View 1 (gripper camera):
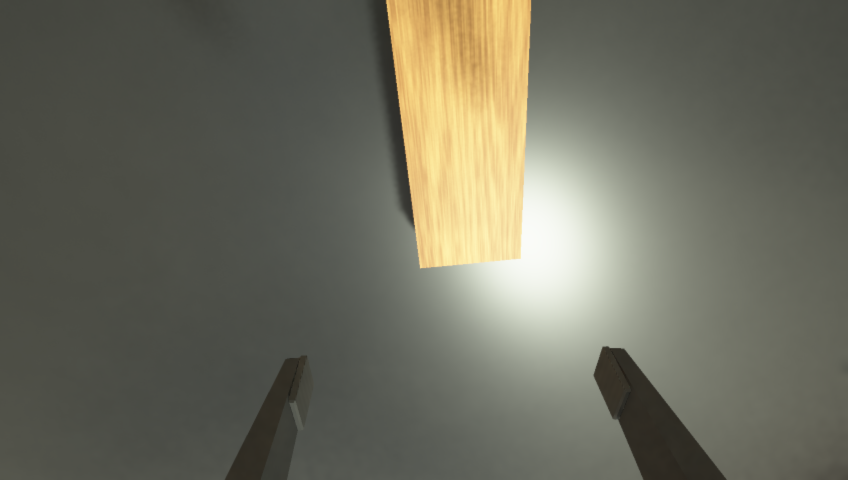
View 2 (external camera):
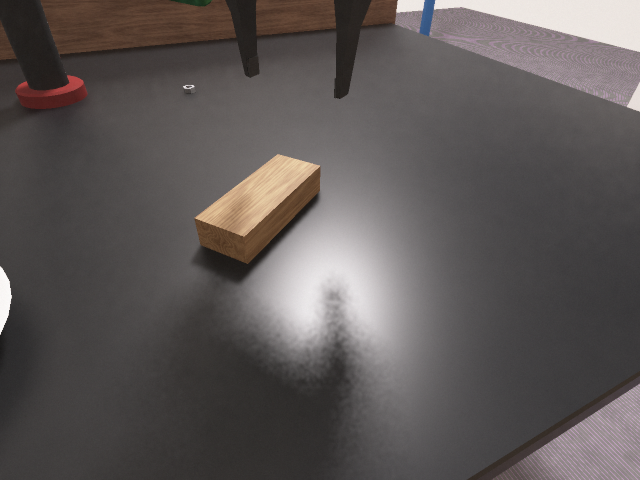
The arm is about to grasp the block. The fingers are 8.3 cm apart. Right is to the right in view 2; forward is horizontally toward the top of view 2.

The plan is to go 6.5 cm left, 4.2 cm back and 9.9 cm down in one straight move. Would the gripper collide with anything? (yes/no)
yes
